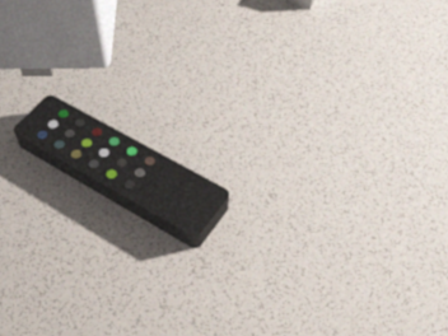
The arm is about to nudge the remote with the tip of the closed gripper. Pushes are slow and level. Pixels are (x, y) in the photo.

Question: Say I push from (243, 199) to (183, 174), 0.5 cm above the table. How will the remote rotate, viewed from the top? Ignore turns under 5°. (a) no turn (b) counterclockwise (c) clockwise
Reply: a
